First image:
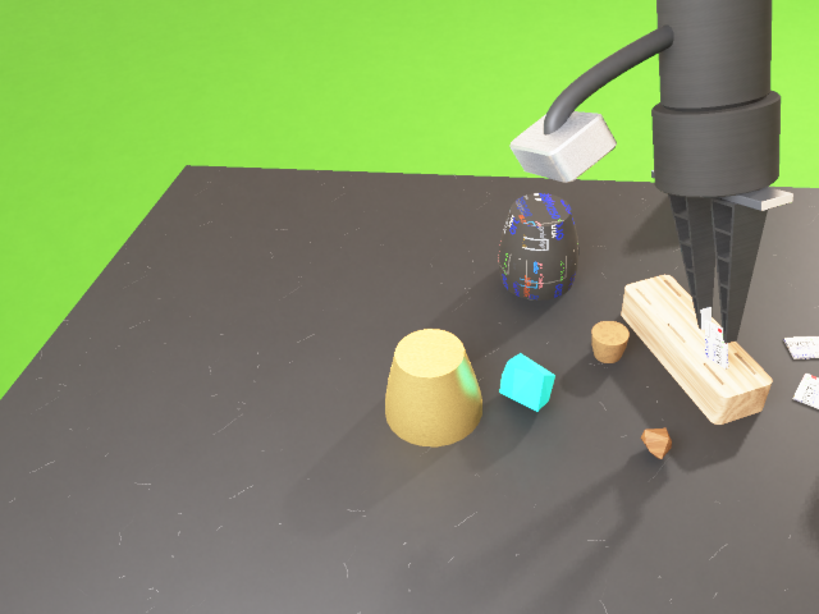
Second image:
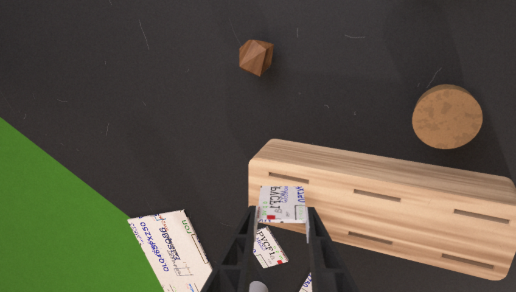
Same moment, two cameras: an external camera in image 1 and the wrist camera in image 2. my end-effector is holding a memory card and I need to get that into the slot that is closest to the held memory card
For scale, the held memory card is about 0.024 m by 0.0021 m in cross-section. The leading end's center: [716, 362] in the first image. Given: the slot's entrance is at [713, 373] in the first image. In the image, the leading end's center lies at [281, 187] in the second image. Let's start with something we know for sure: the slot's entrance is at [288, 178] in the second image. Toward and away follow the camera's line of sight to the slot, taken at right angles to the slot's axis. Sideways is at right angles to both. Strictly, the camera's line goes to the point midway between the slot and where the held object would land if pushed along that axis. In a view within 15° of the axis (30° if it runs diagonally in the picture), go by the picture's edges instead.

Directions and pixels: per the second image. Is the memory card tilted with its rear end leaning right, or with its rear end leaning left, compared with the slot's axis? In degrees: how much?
16° right

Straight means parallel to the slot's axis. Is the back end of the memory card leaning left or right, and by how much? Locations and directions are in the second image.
Right, 16°
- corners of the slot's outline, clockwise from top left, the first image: [702, 363], [705, 362], [725, 383], [722, 384]
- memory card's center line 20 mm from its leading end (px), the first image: [716, 339]
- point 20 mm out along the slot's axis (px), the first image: [718, 354]
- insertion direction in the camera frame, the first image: [0.07, 0.75, 0.65]
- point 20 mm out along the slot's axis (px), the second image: [276, 195]
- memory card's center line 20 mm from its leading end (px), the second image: [281, 207]
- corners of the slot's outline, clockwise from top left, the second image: [268, 172], [308, 180], [308, 184], [268, 176]
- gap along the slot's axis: 11 mm
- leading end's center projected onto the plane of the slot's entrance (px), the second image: [288, 178]
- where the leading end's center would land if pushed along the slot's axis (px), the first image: [713, 373]

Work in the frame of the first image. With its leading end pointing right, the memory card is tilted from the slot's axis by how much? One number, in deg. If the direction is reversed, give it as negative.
13
